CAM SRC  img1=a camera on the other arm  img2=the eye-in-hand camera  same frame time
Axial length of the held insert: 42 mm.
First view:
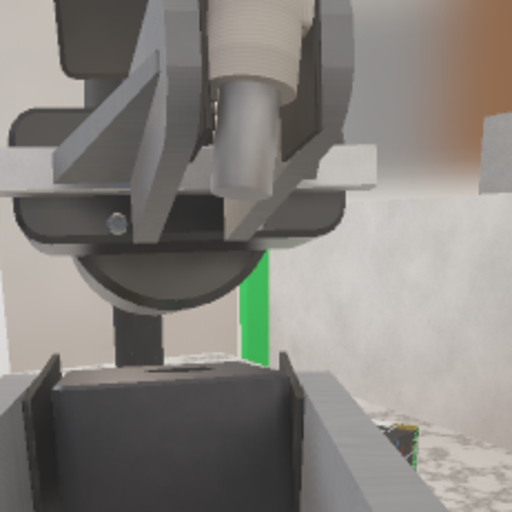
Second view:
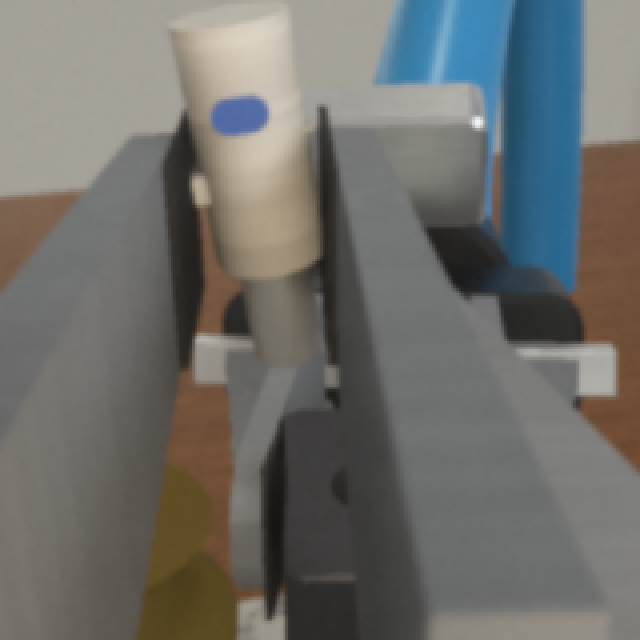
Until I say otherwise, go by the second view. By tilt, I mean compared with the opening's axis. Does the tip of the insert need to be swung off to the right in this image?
No.
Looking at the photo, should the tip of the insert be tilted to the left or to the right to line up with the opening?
To the left.
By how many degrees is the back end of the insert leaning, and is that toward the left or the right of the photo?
7.4°, toward the left.
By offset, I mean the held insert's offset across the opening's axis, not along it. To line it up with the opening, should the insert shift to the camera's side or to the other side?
the other side
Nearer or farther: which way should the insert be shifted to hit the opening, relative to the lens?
Farther
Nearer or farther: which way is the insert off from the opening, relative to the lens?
Nearer
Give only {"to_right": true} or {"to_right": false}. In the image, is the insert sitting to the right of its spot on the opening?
{"to_right": false}
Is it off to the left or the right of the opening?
left
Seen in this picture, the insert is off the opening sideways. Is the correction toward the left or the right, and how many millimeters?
Toward the right, 10 mm
